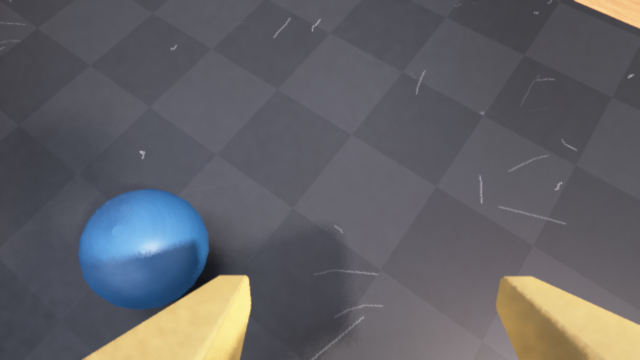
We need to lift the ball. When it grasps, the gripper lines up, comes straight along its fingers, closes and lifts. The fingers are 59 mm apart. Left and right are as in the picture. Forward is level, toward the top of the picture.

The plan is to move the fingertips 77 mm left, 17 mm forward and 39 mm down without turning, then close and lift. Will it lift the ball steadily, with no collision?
Yes

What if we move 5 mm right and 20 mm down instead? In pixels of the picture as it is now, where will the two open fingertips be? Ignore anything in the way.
(279, 300) and (487, 301)

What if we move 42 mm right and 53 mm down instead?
(393, 311) and (558, 312)

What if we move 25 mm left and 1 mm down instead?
(148, 291) and (392, 292)
